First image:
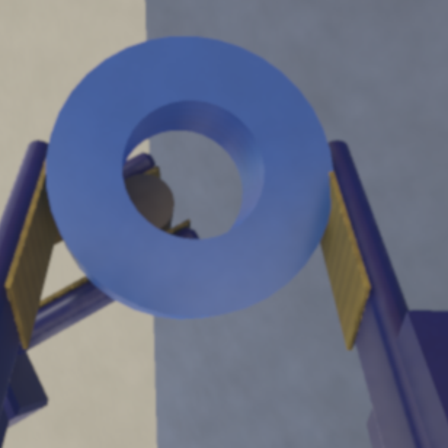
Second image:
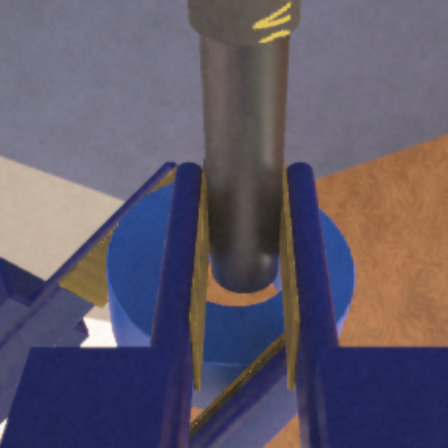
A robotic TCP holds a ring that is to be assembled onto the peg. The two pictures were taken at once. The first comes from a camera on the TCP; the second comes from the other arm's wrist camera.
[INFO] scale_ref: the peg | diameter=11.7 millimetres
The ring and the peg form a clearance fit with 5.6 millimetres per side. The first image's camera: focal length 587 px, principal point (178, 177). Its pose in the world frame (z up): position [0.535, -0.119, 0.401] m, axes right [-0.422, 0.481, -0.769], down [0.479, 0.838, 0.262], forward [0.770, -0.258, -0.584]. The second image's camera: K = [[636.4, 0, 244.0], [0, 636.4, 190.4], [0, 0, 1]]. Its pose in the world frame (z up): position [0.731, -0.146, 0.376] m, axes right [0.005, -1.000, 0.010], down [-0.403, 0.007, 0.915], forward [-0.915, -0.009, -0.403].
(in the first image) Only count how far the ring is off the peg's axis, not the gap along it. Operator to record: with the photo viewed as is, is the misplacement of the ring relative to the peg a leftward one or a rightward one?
Rightward
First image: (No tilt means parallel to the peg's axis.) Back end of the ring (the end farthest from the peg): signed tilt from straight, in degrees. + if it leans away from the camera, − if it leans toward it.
-3.6°
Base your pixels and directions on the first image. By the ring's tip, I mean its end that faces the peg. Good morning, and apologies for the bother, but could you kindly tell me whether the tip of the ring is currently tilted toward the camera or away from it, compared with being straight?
Away
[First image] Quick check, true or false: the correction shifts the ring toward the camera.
True
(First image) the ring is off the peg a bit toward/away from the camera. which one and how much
away, 1.8 mm
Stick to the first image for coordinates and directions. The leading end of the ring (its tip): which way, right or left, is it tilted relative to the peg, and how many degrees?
Left, 4.9°
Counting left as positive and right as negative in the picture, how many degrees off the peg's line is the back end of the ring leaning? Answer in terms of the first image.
-4.9°
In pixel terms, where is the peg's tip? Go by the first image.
(143, 203)
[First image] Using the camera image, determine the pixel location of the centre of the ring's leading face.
(181, 189)
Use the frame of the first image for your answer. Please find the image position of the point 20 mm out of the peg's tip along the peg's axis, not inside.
(142, 167)
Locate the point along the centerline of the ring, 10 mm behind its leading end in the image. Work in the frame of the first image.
(189, 175)
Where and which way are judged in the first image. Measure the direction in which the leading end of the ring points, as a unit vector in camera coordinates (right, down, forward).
[-0.13, 0.25, 0.96]
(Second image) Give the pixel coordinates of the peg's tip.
(244, 267)
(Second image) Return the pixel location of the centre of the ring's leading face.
(232, 256)
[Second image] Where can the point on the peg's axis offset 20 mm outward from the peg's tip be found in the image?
(244, 337)
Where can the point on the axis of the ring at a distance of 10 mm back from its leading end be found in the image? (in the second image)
(228, 289)
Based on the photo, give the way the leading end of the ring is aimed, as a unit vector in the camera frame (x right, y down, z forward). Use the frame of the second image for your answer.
[0.10, -0.73, -0.68]
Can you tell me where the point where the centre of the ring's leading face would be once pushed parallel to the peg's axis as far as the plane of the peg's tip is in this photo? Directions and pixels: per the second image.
(232, 239)
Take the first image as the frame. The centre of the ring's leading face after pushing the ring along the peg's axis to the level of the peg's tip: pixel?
(180, 196)
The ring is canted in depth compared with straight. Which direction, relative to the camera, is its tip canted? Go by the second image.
Toward the camera
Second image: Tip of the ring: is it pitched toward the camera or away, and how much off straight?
Toward, 2.3°
